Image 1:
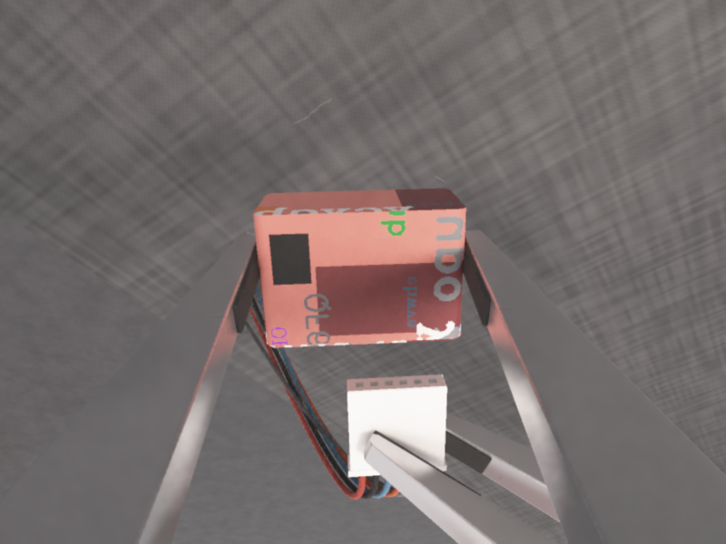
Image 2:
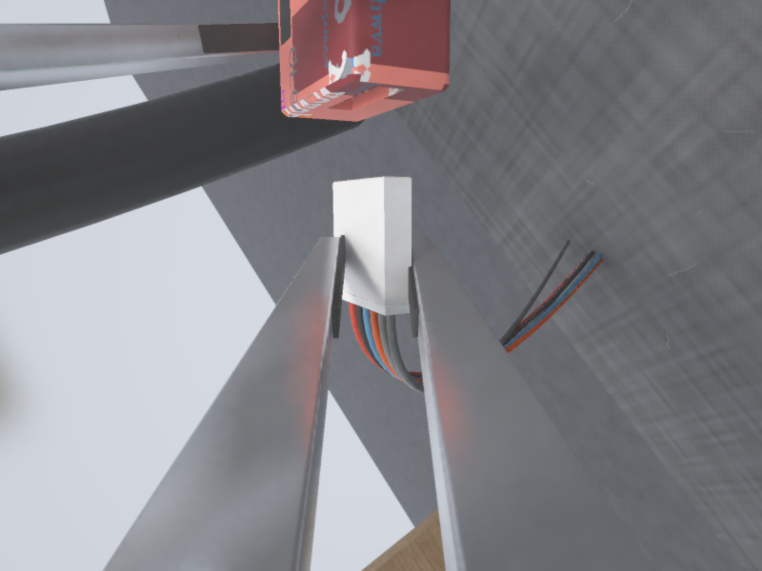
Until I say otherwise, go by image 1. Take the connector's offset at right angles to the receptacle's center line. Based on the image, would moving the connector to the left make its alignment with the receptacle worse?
No

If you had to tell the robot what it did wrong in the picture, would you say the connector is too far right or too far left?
I'd say it's too far right.
